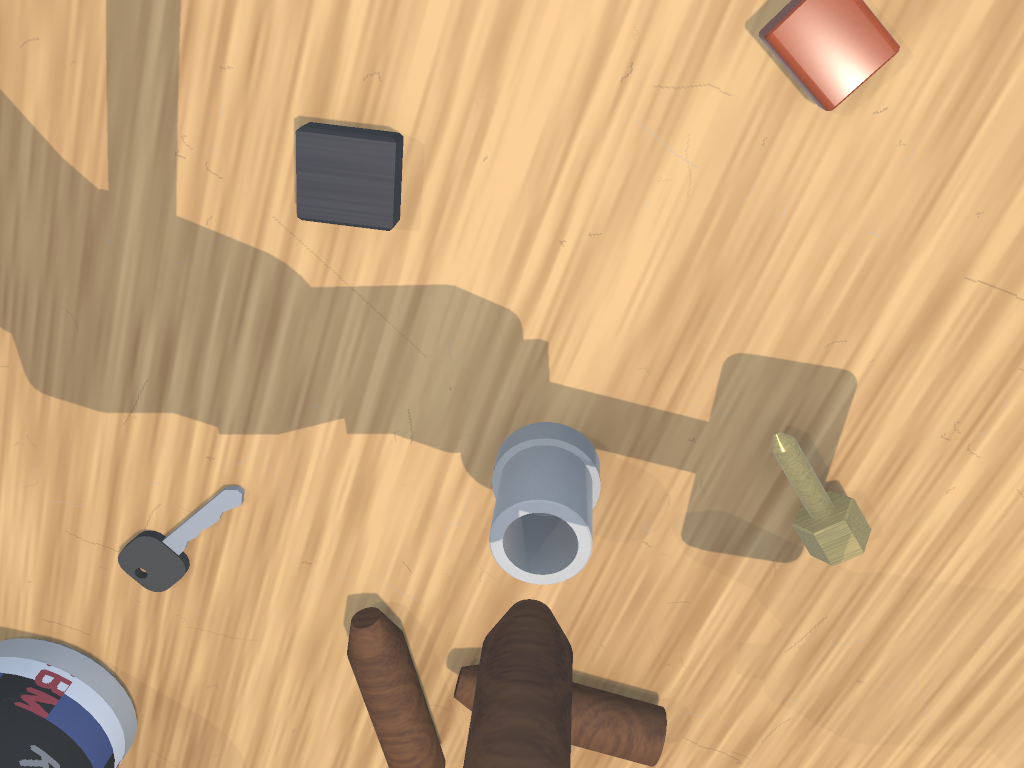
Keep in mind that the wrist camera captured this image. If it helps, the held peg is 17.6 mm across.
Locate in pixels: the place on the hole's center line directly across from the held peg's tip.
(532, 630)
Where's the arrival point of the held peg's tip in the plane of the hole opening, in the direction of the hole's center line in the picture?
(538, 531)
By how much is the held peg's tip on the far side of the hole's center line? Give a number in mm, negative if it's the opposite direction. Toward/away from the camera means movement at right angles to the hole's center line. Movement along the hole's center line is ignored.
-3.5
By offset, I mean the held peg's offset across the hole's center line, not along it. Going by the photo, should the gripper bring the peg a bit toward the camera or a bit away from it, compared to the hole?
A bit away from the camera, 3.5 mm.
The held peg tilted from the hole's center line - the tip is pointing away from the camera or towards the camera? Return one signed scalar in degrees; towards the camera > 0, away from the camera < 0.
0
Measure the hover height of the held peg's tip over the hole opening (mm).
29.2 mm
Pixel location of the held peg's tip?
(530, 616)
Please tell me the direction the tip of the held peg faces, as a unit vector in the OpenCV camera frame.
[0.08, -0.44, 0.90]
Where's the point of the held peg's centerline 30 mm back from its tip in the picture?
(519, 736)
